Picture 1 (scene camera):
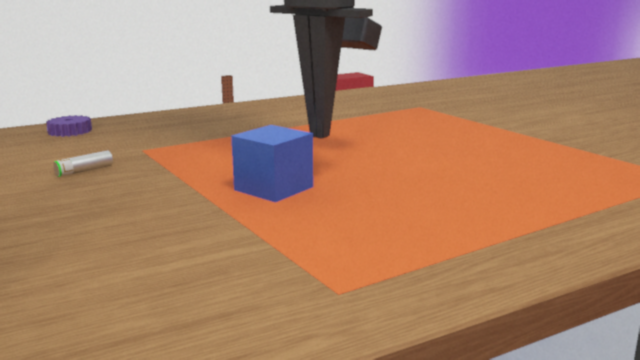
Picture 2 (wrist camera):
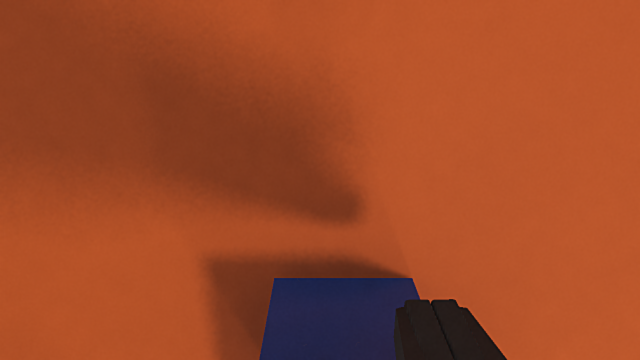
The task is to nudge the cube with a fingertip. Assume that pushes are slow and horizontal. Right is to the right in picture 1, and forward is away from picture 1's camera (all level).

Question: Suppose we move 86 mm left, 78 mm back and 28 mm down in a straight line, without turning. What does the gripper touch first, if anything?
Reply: The cube
